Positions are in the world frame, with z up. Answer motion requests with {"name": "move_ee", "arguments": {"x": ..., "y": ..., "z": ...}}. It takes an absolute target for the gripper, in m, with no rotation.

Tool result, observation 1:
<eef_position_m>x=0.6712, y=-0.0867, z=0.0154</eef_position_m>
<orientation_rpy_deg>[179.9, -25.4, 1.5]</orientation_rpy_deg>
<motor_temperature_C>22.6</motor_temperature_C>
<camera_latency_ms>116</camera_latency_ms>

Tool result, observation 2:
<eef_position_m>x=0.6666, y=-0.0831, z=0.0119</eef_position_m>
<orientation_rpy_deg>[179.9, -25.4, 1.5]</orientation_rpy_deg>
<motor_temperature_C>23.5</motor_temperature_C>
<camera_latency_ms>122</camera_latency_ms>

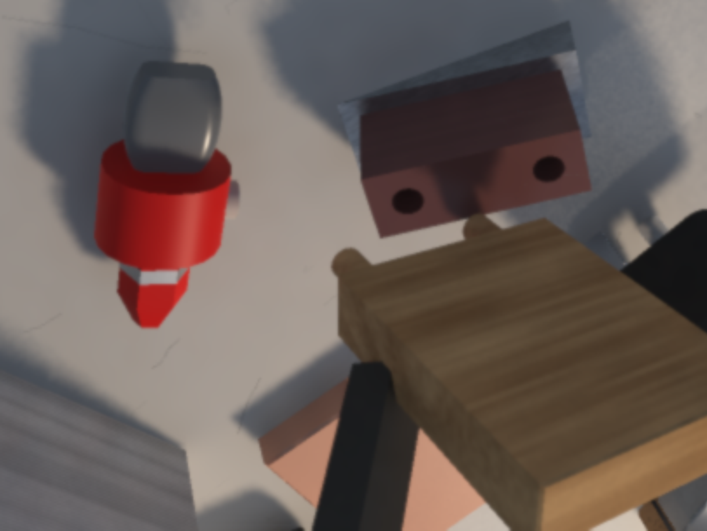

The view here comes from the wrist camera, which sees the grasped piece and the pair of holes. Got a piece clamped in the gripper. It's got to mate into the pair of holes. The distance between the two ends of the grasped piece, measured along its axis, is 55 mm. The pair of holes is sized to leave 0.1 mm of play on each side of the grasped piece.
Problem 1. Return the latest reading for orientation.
[179.9, -25.4, 1.5]

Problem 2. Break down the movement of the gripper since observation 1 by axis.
x=-0.0046, y=0.0036, z=-0.0035

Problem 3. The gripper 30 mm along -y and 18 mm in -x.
{"name": "move_ee", "arguments": {"x": 0.6486, "y": -0.1131, "z": 0.0119}}
